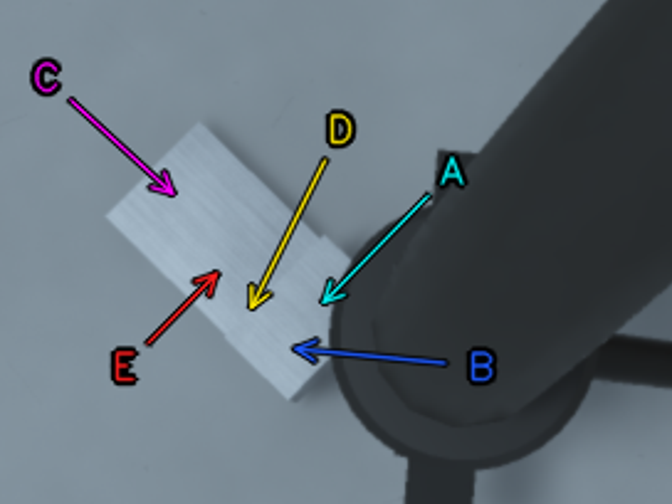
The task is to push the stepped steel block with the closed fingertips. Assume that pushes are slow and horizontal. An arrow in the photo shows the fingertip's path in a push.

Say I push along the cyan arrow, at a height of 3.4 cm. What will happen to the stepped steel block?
It slides, and turns clockwise by about 25° (seen from above).
